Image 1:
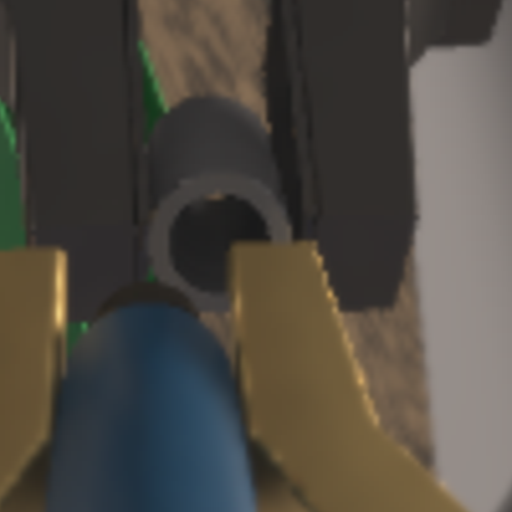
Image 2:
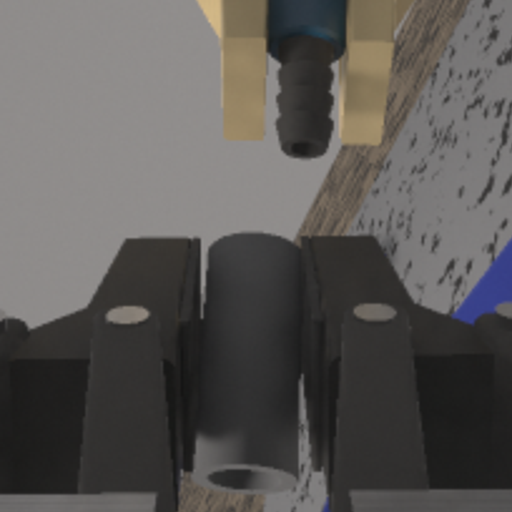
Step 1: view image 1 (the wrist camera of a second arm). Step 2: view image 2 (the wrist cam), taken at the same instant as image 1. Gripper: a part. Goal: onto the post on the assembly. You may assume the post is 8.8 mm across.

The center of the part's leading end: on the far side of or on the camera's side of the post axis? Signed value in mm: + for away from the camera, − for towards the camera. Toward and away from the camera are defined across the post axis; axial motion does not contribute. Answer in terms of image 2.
-2.3

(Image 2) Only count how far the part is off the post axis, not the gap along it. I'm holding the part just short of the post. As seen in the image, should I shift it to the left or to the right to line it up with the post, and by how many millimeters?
To the right, 6.5 mm

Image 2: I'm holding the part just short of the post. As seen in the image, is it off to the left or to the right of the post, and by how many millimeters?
To the left, 6.5 mm

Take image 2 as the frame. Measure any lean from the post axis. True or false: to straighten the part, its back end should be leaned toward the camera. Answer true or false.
false

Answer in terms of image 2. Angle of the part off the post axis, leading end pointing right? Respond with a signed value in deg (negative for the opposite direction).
0
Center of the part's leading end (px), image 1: (219, 243)
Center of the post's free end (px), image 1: (147, 323)
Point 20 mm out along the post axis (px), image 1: (146, 263)
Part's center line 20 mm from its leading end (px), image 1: (212, 182)
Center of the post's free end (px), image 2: (304, 148)
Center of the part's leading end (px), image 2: (255, 252)
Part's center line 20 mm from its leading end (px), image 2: (248, 395)
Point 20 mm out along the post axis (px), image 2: (301, 278)
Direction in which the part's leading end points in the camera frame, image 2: [0.05, -0.83, 0.56]
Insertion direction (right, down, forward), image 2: [0.04, -0.87, 0.50]
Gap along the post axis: 17.4 mm
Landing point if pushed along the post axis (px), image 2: (260, 140)
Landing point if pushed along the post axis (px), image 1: (227, 293)

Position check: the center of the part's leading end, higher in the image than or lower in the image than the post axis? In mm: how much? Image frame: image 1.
2.3 mm higher

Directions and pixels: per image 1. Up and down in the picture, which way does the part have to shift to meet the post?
Down
